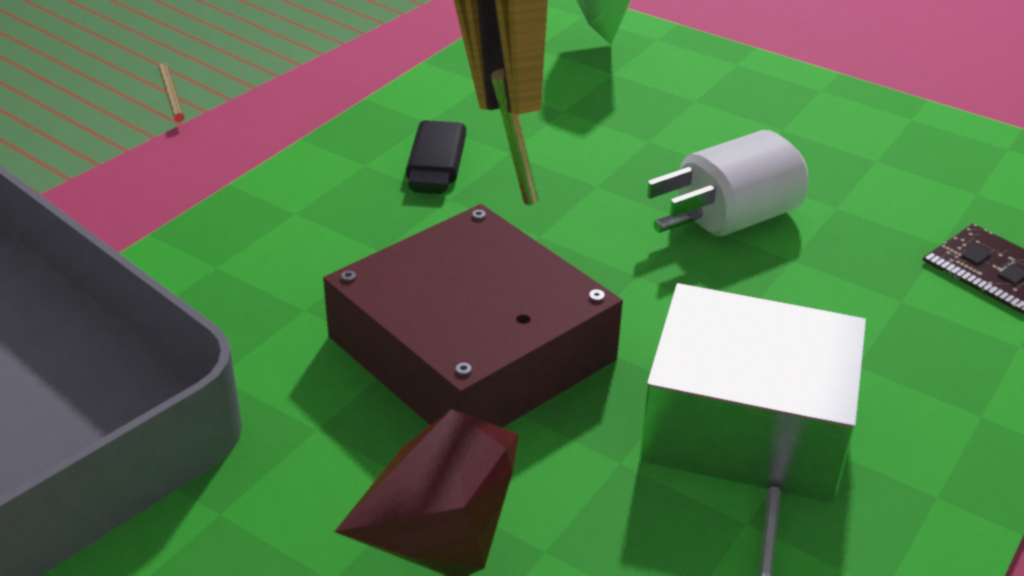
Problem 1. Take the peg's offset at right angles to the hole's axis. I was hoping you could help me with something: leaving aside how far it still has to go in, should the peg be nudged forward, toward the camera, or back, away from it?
back
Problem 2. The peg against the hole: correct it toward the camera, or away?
away
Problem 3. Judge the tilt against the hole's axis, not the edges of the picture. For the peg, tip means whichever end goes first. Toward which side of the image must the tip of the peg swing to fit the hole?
Left
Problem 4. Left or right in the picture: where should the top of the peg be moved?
Right
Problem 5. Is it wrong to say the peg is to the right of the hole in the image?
No
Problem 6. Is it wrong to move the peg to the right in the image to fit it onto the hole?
Yes
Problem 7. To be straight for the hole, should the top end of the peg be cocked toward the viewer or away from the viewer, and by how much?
Away from the viewer, 10.4°
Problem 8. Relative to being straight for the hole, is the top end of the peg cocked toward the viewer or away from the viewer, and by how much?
Toward the viewer, 10.4°
